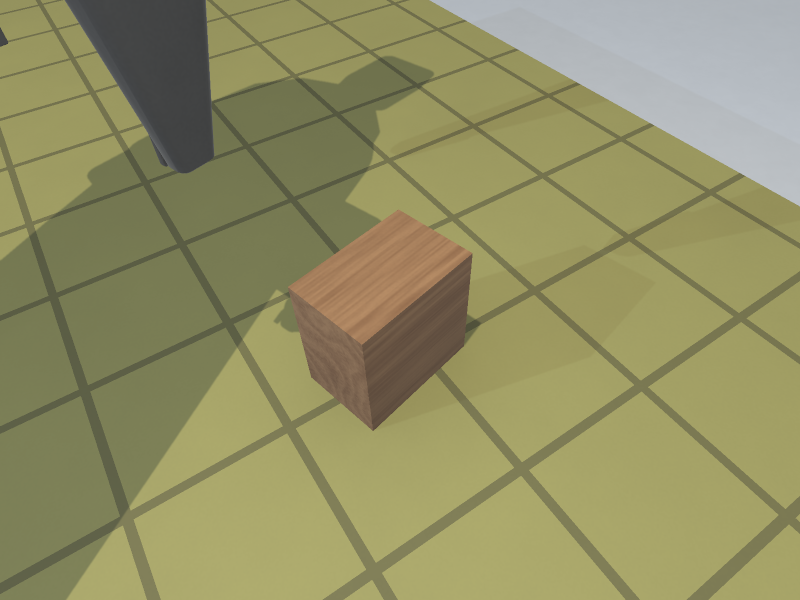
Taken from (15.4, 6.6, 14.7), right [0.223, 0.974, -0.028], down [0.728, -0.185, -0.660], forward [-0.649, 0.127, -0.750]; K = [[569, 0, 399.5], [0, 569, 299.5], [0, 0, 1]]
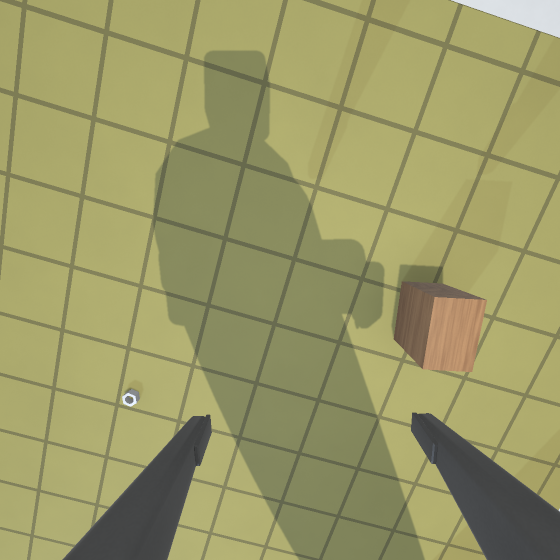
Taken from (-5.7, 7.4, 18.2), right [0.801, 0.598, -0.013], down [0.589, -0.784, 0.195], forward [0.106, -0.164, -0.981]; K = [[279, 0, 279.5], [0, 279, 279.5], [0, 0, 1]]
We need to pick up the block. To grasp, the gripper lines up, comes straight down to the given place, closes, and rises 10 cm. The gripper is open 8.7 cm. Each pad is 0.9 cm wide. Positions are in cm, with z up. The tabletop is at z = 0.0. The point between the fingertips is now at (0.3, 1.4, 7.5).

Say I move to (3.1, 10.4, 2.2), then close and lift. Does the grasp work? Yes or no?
No

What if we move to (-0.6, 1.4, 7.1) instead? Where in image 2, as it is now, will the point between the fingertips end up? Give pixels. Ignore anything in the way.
(292, 404)

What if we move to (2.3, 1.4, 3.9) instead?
(332, 397)

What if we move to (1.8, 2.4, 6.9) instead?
(348, 413)

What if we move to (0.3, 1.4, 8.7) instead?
(313, 443)
